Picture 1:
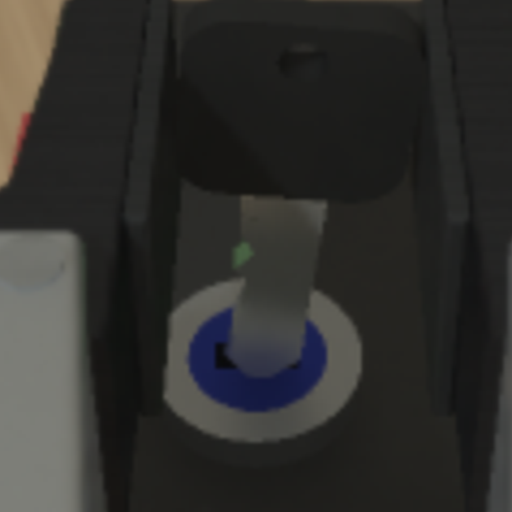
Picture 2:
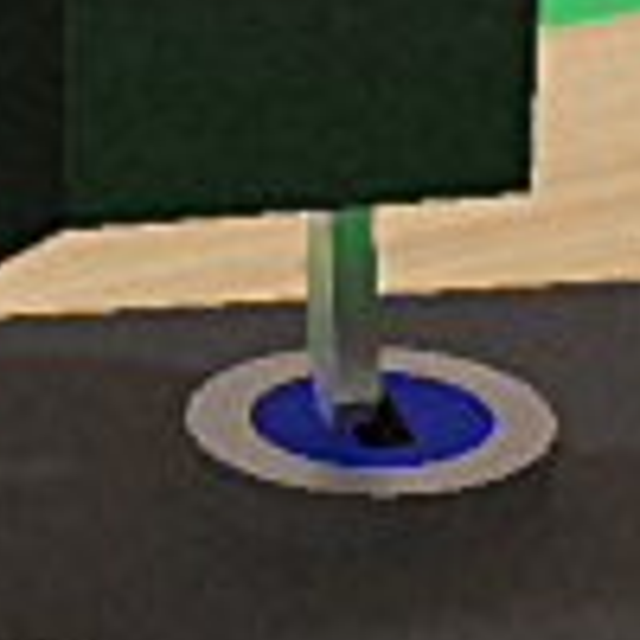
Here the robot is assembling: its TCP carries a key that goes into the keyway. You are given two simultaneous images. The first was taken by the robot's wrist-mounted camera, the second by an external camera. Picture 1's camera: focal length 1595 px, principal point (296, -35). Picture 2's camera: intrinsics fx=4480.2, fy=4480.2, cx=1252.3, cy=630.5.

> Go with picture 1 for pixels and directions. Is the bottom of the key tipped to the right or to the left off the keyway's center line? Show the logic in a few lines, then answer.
Bottom at (258, 366)
30 mm back along its center line: (290, 144)
If it were straight, that would be at (253, 123)
The difference has a component of 36.5 px to the right
At about 12.03 px/mm, that's 36.5 / 12.03 = 3.0 mm
Its back end leans asin(3.0 / 30) = 6° that way, so its bottom points to the left
So: Left

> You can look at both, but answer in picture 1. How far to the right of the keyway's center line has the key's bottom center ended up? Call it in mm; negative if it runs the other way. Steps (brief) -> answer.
Bottom at (258, 366), keyway at (257, 355)
Gap along the axis ≈ 0.4 mm
Pushed straight in, it lands at (258, 368)
Its miss has a component of 0.4 px to the right
Scale that way ≈ 10.52 px/mm
Offset = 0.4 / 10.52 = 0.0 mm
So: 0.0

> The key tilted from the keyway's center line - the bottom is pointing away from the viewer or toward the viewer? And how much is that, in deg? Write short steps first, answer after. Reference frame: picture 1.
If it were straight, the key would be seen about 41° from end-on
It's seen about 36° from end-on
Its back end leans 41 - 36 = 5° toward the viewer, so its bottom points away from the viewer
So: 5° away

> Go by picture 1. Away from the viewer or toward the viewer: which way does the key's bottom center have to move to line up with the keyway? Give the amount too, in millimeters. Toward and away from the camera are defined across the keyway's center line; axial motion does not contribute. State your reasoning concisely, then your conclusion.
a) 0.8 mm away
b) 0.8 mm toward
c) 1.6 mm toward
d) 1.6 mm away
Picture 1: bottom at (258, 366), keyway at (257, 355)
Picture 2: bottom at (344, 415), keyway at (372, 418)
Let g be the gap along the axis, d the offset away from picture 1's camera, and s the offset to the right in picture 1
s ≈ 0.0 mm
In picture 1 it looks -1.0 mm out along the axis: 0.66 g + 0.76 d = -1.0
In picture 2 it looks -1.5 mm across the axis (right is positive): 0.96 d + 0.29 s = -1.5
Solving: g = 0.3 mm, d = -1.6 mm
So: d
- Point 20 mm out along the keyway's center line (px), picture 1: (254, 201)
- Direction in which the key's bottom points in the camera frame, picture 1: [-0.10, 0.76, 0.64]
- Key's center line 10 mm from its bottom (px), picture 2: (338, 254)
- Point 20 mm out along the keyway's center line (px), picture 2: (381, 74)
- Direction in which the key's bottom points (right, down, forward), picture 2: [-0.08, 0.83, 0.55]
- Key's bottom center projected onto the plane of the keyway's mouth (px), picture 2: (344, 421)

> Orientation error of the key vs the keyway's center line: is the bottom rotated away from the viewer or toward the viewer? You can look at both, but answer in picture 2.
Away
